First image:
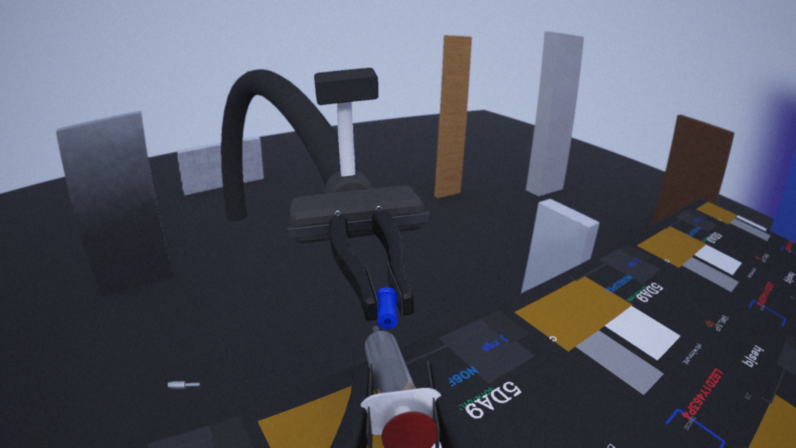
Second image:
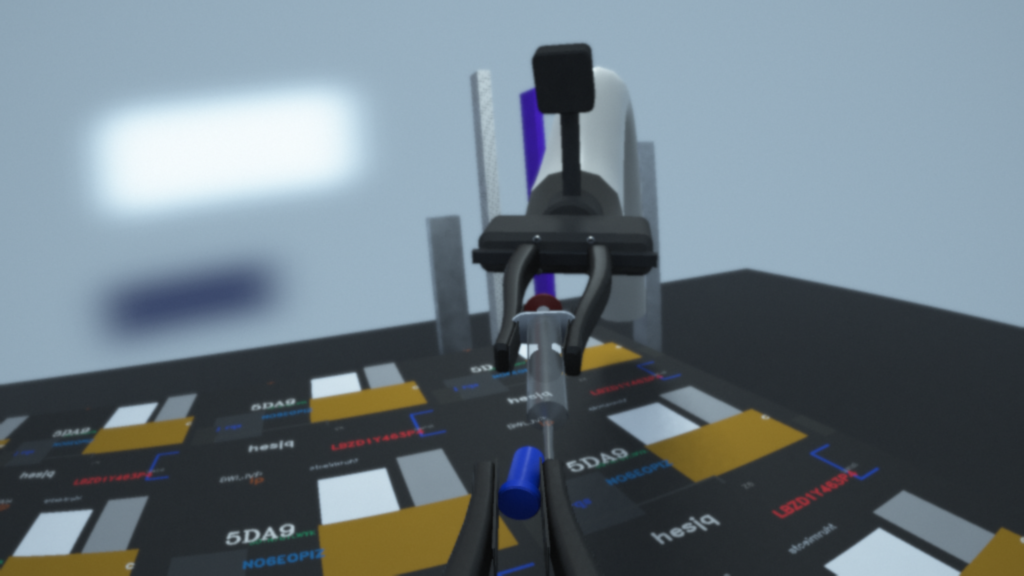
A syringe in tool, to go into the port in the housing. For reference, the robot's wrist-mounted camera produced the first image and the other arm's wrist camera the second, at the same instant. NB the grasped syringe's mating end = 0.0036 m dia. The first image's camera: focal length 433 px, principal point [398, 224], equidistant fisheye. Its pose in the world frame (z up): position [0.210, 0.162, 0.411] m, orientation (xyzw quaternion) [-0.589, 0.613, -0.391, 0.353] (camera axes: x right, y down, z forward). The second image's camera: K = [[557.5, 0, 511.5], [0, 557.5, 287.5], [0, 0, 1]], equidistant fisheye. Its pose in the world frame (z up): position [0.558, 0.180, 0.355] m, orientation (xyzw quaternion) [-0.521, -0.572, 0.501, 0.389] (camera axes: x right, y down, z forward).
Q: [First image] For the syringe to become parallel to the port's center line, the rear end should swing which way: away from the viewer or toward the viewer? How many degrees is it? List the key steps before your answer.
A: If it were straight, the syringe would be seen about 36° from end-on
It's seen about 23° from end-on
Its rear end leans 36 - 23 = 13° toward the viewer, so its tip points away from the viewer
Answer: away, 13 deg
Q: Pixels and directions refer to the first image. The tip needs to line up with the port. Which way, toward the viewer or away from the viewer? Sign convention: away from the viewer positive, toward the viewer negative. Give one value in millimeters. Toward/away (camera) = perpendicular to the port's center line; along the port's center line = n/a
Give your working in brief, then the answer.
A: The first image: tip at [375, 328], port at [387, 321]
The second image: tip at [549, 461], port at [529, 459]
Let g be the gap along the axis, d the offset away from the first image's camera, and s the offset to the right in the first image
s ≈ -6.6 mm
In the first image it looks 3.4 mm out along the axis: 0.58 g + 0.82 d + 0.02 s = 3.4
In the second image it looks 1.1 mm out along the axis: 0.57 g - 0.8 d - 0.2 s = 1.1
Solving: g = 2.8 mm, d = 2.3 mm
Answer: -2.3
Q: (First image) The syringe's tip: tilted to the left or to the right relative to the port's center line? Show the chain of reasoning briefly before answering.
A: Tip at [375, 328]
50 mm back along its center line: [388, 371]
If it were straight, that would be at [376, 394]
The difference has a component of 13.5 px to the right
At about 2.3 px/mm, that's 13.5 / 2.3 = 5.9 mm
Its rear end leans asin(5.9 / 50) = 7° that way, so its tip points to the left
Answer: left
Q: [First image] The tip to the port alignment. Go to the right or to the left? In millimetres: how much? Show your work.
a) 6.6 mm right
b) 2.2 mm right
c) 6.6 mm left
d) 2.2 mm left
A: Tip at [375, 328], port at [387, 321]
Gap along the axis ≈ 2.9 mm
Pushed straight in, it lands at [375, 325]
Its miss has a component of 12.2 px to the left
Scale that way ≈ 1.86 px/mm
Offset = 12.2 / 1.86 = 6.6 mm
Answer: a
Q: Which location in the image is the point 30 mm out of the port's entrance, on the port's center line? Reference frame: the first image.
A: [389, 357]
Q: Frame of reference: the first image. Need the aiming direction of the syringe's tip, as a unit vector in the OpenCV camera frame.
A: [-0.16, -0.14, 0.98]
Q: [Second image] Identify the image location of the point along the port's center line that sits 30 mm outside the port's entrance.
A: [539, 417]
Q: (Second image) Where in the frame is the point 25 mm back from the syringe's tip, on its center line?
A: [547, 412]
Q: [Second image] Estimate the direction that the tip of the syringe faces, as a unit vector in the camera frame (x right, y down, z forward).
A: [-0.02, 0.50, -0.87]
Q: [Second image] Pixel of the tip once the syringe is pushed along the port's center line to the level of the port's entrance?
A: [548, 465]
